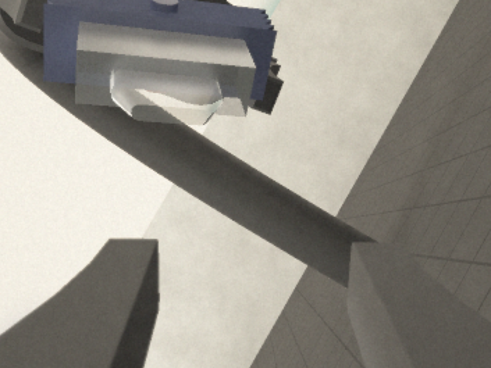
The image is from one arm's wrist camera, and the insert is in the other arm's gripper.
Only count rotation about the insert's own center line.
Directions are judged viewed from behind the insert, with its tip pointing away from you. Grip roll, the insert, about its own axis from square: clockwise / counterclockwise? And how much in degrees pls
Clockwise, 15°
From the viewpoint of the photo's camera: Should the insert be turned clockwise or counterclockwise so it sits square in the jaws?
Clockwise
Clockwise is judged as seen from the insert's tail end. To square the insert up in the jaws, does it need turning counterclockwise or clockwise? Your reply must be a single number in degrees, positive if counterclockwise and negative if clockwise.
15
